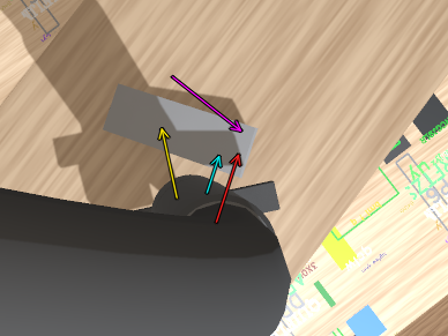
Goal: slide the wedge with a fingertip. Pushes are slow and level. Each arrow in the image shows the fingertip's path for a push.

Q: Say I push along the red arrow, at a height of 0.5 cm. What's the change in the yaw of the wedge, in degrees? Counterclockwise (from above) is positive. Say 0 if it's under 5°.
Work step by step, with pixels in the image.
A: The push goes from (216, 222) to (238, 155).
In the image, it goes mostly up.
The center of mass is at (195, 135).
The push's line passes right of the center of mass.
Pushing up, right of the center of mass, turns it counterclockwise.
Answer: 18
